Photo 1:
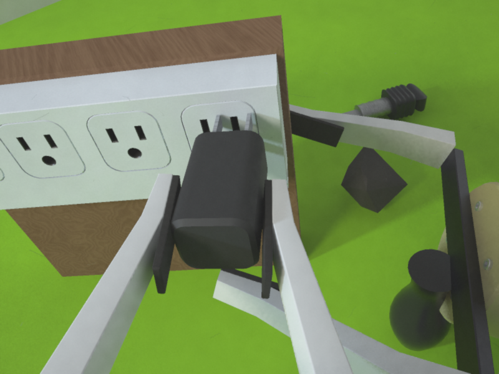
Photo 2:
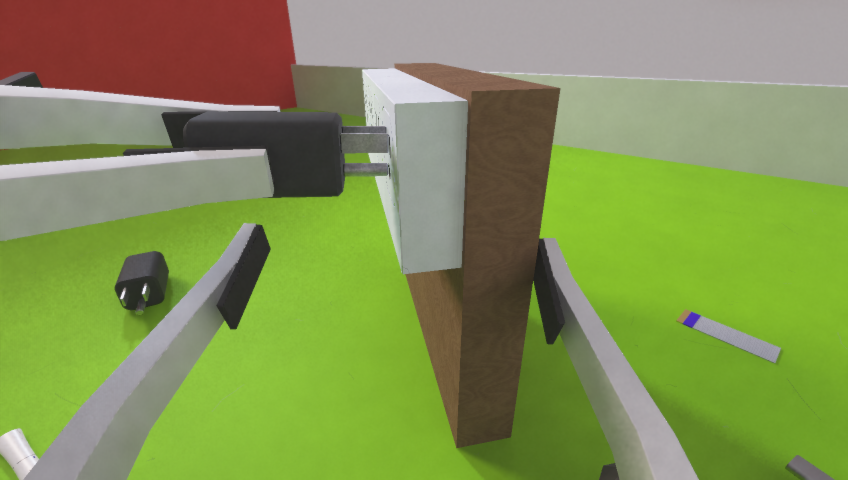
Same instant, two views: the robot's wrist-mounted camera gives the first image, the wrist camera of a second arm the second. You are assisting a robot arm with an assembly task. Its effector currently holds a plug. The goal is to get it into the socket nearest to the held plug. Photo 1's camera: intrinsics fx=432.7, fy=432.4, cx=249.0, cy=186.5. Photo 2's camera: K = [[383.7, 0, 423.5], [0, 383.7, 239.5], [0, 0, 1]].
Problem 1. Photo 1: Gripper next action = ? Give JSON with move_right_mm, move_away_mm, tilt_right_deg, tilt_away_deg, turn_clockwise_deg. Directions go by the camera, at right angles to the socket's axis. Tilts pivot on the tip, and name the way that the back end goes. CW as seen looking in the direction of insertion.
{"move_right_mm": -5.9, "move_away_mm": 4.3, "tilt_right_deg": 4, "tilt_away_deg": 1, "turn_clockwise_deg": 0}
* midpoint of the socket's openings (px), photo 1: (222, 134)
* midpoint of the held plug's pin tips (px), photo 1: (236, 129)
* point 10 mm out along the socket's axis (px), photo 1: (220, 150)
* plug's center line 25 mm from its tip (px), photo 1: (229, 170)
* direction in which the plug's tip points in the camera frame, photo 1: [0.09, -0.71, 0.70]
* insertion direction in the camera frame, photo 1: [0.03, -0.73, 0.68]
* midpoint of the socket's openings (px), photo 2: (388, 156)
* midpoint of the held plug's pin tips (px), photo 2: (387, 153)
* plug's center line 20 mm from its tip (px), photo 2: (330, 153)
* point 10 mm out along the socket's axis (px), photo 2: (361, 157)
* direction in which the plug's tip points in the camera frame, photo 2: [0.99, -0.04, 0.13]
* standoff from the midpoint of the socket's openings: 0.9 mm
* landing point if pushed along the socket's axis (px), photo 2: (390, 153)
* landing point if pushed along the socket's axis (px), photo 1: (236, 128)
